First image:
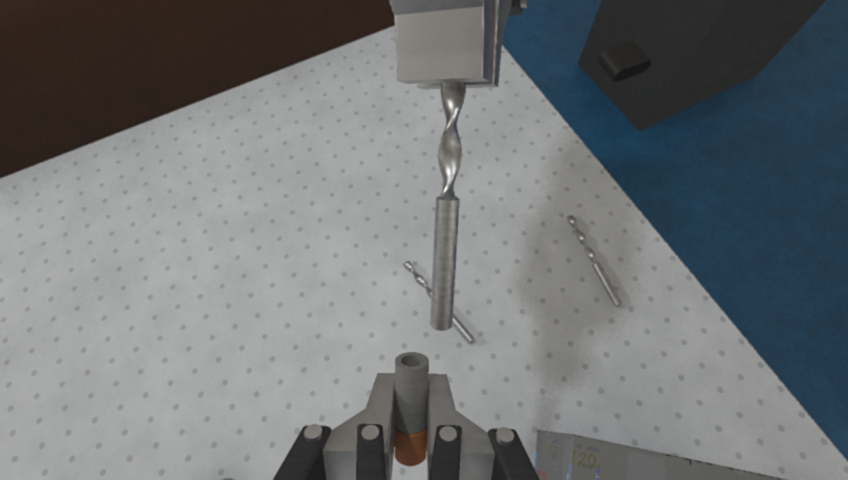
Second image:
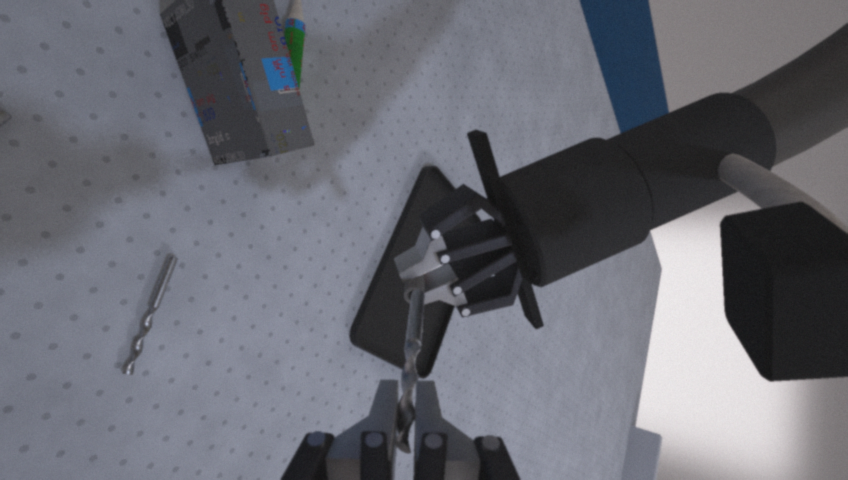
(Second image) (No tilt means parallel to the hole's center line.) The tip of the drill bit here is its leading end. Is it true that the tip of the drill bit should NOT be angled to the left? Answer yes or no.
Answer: no

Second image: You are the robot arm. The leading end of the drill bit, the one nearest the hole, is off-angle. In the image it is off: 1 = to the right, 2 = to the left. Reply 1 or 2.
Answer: 1

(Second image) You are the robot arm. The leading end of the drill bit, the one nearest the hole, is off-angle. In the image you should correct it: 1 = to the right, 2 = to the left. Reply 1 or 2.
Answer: 2

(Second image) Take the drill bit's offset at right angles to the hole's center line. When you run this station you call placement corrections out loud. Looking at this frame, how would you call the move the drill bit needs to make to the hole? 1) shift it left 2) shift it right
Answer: 1

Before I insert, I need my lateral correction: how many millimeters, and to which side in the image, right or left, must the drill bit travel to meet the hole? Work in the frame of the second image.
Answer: 2 mm, left

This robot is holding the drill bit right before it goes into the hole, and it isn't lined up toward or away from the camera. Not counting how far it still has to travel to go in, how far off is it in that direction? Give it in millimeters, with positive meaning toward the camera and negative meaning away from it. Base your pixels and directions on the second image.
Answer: +10 mm

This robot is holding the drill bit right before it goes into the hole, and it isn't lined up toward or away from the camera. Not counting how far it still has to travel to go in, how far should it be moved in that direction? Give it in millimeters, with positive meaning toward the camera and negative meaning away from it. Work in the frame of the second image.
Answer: -10 mm

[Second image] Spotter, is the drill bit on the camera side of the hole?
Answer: Yes
